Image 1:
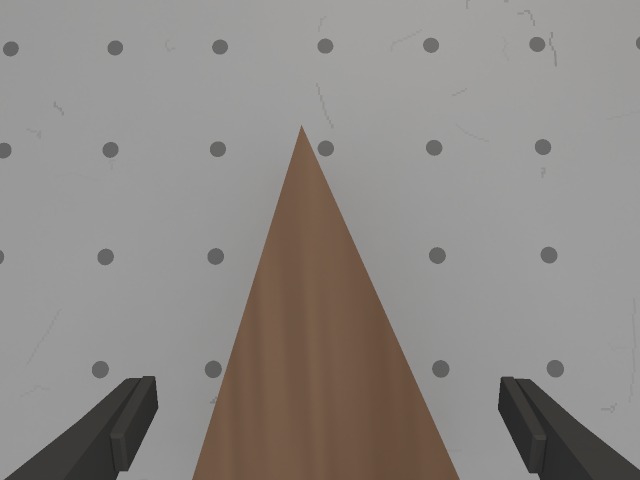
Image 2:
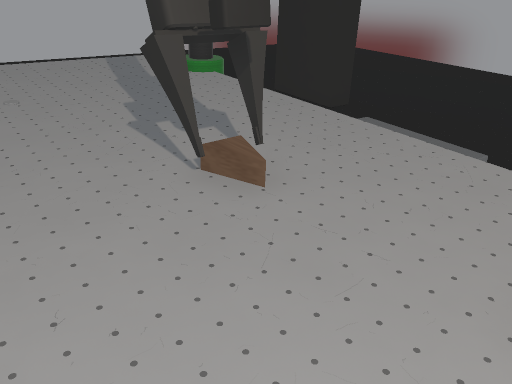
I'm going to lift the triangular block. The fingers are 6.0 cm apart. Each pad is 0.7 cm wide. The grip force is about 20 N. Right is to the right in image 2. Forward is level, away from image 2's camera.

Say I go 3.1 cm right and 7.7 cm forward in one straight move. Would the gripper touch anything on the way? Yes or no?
Yes
